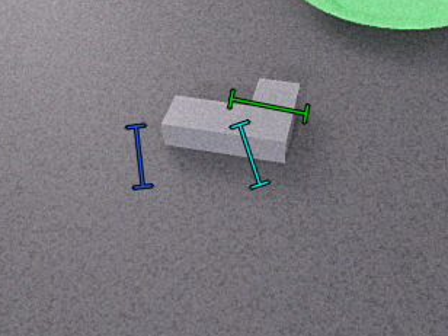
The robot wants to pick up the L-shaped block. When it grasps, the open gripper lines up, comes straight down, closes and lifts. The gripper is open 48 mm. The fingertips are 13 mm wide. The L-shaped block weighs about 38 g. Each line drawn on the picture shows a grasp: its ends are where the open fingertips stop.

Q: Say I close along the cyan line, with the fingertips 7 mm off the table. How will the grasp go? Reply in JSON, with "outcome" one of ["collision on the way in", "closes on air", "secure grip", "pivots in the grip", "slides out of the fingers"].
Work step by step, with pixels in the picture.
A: Open fingertips: [239, 124] and [259, 184]
Way in: a finger hits the L-shaped block at [251, 109].
Answer: {"outcome": "collision on the way in"}
